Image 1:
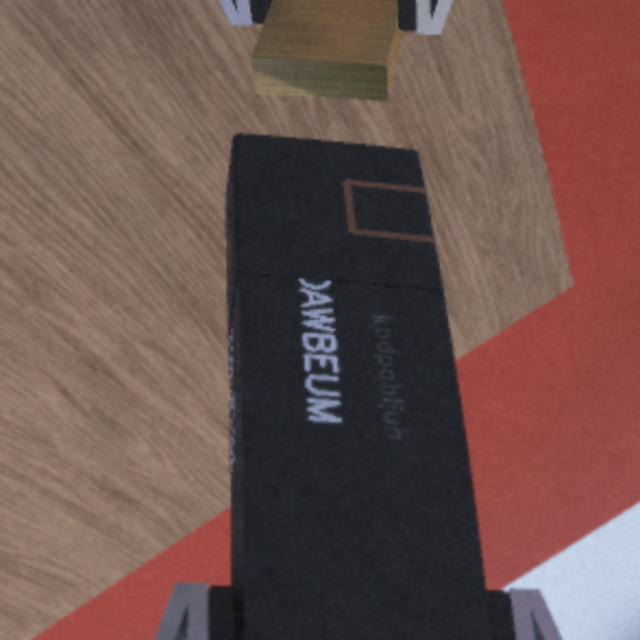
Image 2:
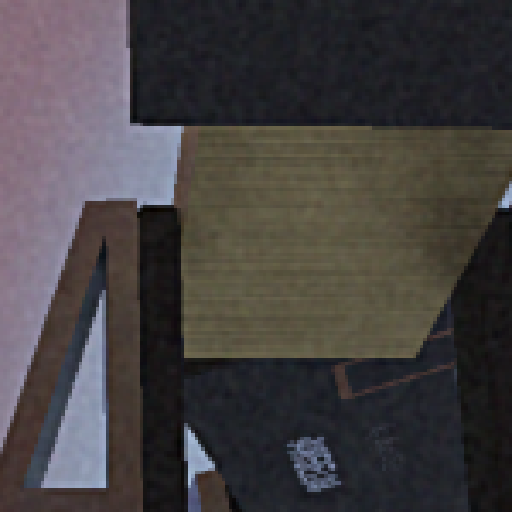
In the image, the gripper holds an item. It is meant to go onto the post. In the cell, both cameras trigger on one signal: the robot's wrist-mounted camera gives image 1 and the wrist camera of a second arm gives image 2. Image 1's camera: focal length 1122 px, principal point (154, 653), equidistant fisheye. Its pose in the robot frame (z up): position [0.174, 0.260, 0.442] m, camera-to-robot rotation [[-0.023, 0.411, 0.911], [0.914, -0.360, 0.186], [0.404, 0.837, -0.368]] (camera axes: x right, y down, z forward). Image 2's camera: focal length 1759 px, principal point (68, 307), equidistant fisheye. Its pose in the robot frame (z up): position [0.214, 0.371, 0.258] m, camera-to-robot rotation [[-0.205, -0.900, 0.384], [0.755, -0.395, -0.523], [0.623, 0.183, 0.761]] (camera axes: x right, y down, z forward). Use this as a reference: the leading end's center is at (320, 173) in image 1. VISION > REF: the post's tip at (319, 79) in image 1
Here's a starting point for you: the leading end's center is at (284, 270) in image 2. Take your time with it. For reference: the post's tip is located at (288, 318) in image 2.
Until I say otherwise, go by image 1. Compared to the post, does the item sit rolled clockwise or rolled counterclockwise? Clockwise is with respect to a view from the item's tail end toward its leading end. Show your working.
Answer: Across its leading end, its midline runs from (228, 166) to (410, 182)
Matched to the post, that would run from (229, 182) to (412, 167)
So it's rolled about 13° clockwise
=> clockwise
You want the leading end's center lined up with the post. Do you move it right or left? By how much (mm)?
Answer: left, 3.0 mm
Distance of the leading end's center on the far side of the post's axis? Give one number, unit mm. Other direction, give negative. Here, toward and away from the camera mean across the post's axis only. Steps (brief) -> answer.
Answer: Image 1: leading end at (320, 173), post at (319, 79)
Image 2: leading end at (284, 270), post at (288, 318)
Let g be the gap along the axis, d the offset away from image 1's camera, and s the offset to the right in image 1
s ≈ 3.0 mm
In image 1 it looks 10.7 mm out along the axis: 0.62 g + 0.79 d - 0.01 s = 10.7
In image 2 it looks -3.0 mm out along the axis: 0.37 g - 0.75 d - 0.55 s = -3.0
Solving: g = 9.2 mm, d = 6.3 mm
=> 6.3
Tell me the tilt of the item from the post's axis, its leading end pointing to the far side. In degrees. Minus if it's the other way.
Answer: 3
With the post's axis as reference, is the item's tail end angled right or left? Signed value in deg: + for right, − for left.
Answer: 13
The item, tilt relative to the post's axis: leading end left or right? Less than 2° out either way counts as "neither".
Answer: left
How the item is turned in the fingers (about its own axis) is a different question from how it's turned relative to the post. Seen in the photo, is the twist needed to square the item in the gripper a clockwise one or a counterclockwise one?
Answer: It's a counterclockwise twist.
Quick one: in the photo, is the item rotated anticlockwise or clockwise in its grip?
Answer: It's rotated clockwise in its grip.
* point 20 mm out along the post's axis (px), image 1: (287, 189)
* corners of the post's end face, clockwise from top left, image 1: (250, 58), (386, 65), (388, 101), (256, 93)
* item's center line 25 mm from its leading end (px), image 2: (322, 377)
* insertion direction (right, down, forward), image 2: [0.00, -0.35, -0.94]
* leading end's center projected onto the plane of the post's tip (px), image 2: (300, 217)
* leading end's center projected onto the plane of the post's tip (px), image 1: (333, 124)
